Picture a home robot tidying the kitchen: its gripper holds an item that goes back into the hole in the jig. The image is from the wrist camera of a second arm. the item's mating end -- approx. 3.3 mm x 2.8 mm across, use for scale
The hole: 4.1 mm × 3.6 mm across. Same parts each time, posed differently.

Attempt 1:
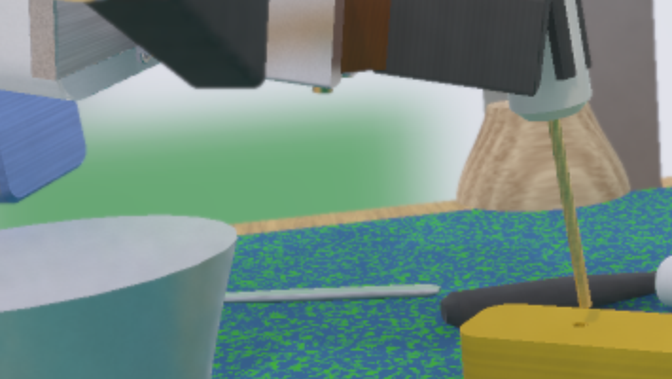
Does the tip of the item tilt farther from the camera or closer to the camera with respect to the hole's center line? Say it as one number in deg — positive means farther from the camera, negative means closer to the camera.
9
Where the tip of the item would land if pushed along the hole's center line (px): [586, 325]
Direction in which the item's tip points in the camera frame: [0.18, 0.95, 0.27]
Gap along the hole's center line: 0.51 cm

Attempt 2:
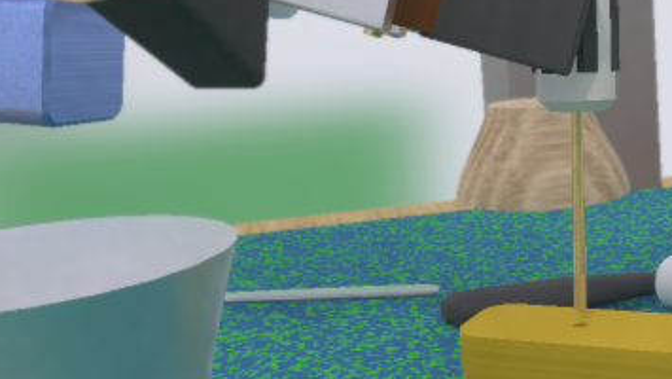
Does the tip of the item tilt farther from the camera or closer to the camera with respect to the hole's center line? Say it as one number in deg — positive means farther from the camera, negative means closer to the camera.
-3
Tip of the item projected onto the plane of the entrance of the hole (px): [581, 320]
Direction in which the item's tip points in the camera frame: [0.03, 1.00, 0.09]
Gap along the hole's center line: 0.29 cm

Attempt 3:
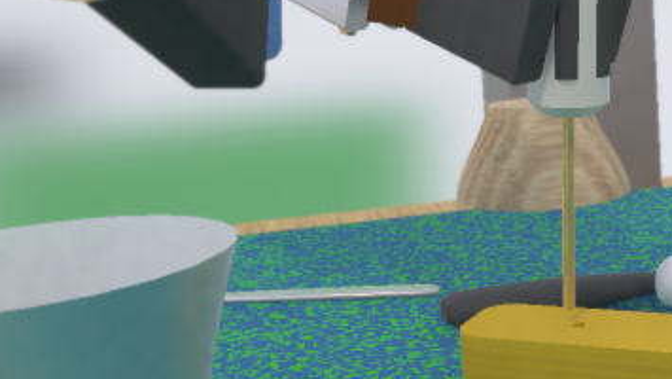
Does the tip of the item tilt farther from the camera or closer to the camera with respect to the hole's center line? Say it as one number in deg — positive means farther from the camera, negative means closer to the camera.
6
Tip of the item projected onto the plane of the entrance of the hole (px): [569, 323]
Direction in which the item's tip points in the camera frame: [0.02, 0.97, 0.23]
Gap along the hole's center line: 0.40 cm

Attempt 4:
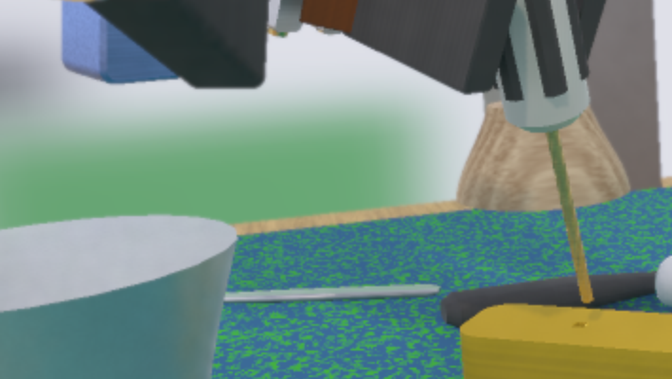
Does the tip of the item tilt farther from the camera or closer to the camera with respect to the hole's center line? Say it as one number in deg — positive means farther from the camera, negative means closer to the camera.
18
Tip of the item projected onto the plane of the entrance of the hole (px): [588, 324]
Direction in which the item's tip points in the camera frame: [0.21, 0.88, 0.42]
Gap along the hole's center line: 0.68 cm

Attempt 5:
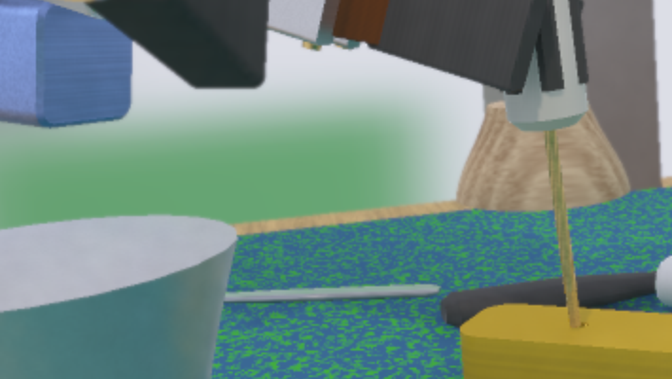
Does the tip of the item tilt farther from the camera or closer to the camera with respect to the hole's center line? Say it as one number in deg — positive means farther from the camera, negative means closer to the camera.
2
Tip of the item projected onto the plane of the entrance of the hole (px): [575, 328]
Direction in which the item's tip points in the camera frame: [0.14, 0.98, 0.16]
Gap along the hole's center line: 0.08 cm

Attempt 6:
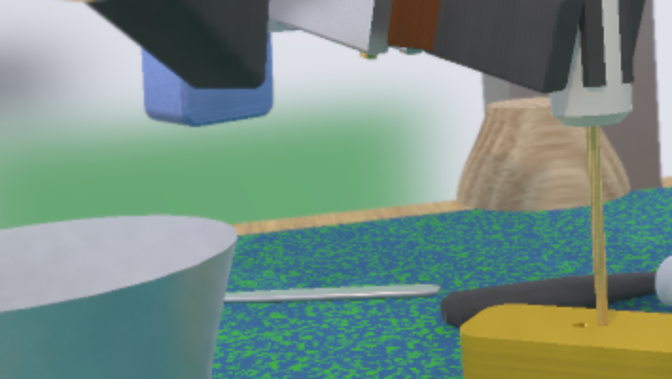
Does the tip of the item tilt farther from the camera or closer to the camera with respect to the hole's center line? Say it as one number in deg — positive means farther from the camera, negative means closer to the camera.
0
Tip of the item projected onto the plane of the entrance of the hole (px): [603, 325]
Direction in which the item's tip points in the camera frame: [0.07, 0.99, 0.13]
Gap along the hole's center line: 0.01 cm

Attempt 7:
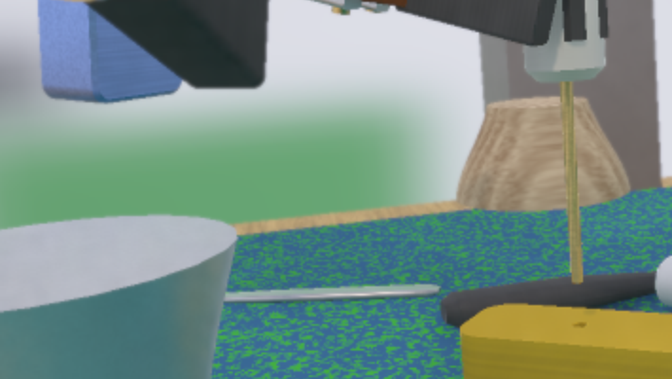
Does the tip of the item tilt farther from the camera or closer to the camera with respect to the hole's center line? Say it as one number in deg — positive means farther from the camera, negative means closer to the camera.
0
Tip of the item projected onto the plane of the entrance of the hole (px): [580, 324]
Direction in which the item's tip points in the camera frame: [0.07, 0.99, 0.13]
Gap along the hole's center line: 1.15 cm
